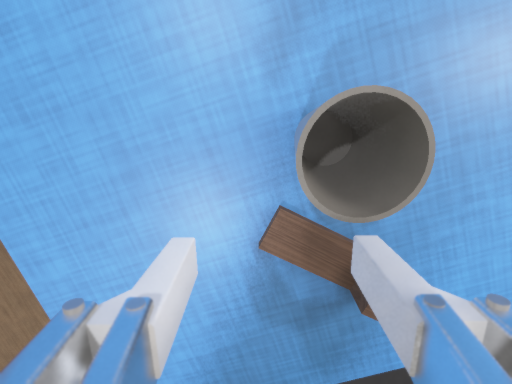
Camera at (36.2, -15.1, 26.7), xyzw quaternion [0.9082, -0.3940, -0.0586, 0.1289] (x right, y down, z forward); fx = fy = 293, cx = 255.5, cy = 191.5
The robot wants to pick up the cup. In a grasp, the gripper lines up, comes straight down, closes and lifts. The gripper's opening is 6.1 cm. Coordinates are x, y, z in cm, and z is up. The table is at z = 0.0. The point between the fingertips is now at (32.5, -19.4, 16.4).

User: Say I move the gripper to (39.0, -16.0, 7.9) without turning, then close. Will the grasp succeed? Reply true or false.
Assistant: false

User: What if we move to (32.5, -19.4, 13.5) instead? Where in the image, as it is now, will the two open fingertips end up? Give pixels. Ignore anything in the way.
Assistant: (208, 227) and (333, 226)

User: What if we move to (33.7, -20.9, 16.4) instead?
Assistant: (243, 260) and (399, 259)

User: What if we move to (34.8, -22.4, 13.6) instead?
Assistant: (284, 235) and (411, 233)

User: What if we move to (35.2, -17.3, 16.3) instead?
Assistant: (199, 172) and (368, 170)
